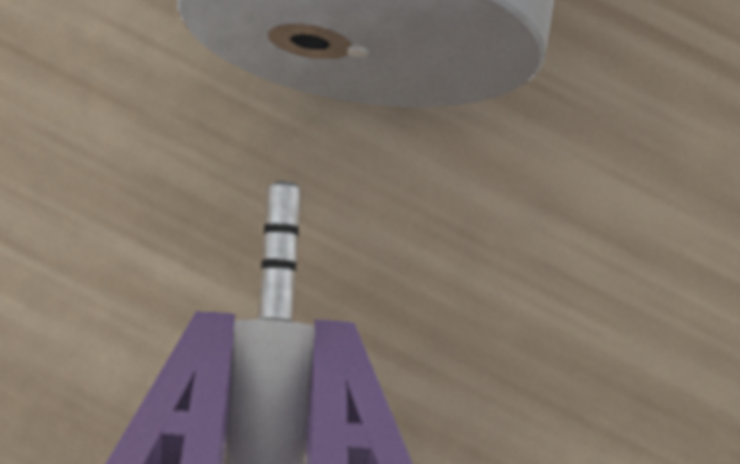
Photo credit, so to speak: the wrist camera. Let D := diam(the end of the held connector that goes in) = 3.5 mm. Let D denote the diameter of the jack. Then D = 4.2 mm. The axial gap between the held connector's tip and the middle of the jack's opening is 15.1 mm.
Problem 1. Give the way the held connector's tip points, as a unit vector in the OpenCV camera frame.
[0.07, -1.00, 0.04]

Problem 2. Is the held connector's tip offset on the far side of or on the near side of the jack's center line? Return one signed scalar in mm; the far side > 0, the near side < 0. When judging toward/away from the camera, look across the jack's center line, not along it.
-1.1

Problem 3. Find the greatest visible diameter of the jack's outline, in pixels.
41 px

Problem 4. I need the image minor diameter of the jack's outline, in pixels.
16 px

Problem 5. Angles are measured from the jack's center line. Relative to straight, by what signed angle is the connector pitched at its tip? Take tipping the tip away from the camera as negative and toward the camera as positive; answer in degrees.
+2°

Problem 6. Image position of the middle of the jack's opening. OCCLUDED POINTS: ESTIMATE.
(310, 41)

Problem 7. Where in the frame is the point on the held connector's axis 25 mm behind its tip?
(266, 436)

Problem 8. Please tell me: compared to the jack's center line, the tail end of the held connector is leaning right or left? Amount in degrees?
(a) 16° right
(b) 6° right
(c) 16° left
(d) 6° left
b

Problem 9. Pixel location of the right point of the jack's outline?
(330, 45)

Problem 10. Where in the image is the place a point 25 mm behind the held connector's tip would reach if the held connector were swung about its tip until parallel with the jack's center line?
(241, 433)

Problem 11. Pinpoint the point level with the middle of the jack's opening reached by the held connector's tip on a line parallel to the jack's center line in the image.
(309, 37)

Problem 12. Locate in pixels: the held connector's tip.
(284, 184)
